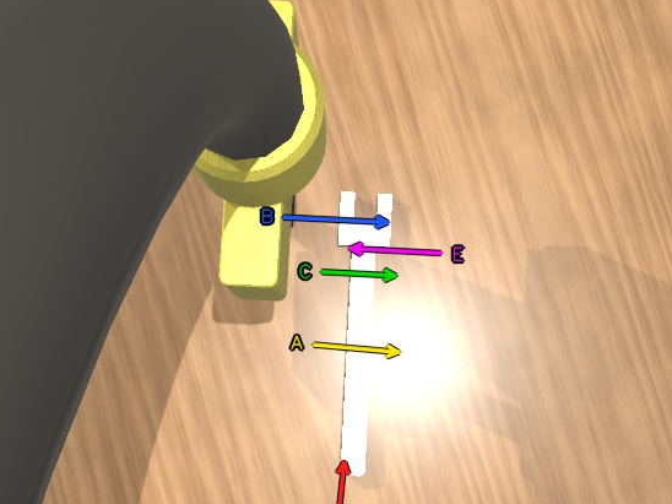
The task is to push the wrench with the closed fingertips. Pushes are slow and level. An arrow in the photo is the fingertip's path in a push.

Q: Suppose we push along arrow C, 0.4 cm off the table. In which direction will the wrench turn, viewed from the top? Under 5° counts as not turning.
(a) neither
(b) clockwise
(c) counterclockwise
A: b
